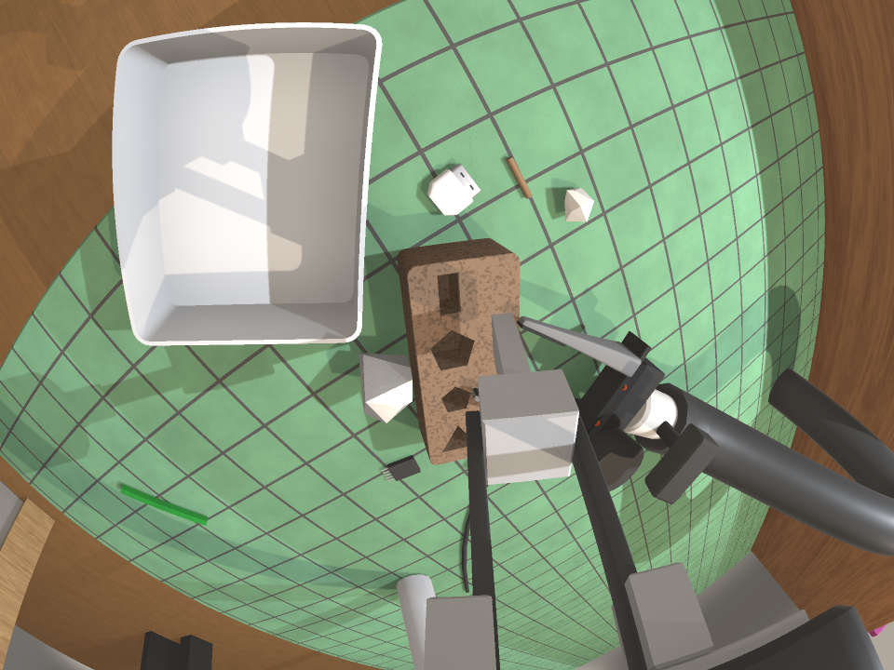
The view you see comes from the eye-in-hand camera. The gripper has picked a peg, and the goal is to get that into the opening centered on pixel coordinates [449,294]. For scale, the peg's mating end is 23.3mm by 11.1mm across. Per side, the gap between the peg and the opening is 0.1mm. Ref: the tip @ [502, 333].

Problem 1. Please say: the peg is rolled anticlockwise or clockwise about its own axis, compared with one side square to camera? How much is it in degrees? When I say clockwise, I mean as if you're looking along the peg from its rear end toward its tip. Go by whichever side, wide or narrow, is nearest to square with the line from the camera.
clockwise, 11°

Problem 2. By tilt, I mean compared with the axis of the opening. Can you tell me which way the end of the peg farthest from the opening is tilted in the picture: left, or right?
Left

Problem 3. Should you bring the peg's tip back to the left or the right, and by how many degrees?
The left, 15°

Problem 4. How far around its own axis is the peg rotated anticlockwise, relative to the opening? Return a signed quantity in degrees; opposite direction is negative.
2

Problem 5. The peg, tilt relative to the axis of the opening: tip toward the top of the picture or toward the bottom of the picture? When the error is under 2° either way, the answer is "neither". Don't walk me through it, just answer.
neither

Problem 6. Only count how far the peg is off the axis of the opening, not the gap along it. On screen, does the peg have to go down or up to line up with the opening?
Up

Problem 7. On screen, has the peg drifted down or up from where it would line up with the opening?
Down

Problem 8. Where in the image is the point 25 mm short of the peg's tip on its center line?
[508, 357]

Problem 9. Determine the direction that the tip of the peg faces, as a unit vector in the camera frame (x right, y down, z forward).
[0.01, -0.47, 0.88]

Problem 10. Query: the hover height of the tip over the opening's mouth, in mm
22.0 mm

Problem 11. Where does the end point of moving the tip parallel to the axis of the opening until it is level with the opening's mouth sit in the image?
[488, 316]
